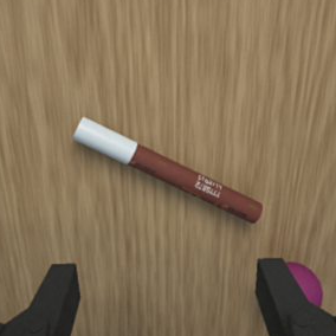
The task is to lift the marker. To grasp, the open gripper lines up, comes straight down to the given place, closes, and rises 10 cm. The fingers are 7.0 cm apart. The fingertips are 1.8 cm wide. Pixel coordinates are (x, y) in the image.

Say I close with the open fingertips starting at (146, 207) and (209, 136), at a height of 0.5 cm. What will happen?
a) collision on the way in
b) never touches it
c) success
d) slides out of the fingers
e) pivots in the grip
c
